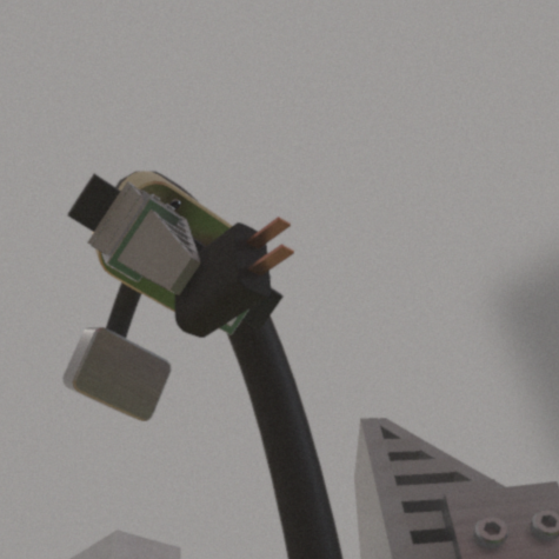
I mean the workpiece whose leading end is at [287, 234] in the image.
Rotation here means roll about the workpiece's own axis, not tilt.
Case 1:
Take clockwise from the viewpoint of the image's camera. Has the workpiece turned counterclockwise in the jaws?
yes
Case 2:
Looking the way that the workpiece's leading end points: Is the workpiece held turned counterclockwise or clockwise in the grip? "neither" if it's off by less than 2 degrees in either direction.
clockwise
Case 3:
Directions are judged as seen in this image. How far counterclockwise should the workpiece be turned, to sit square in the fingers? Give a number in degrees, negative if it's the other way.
-10
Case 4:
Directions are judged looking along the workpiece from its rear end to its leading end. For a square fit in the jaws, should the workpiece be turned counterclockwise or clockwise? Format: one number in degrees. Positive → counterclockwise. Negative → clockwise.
10
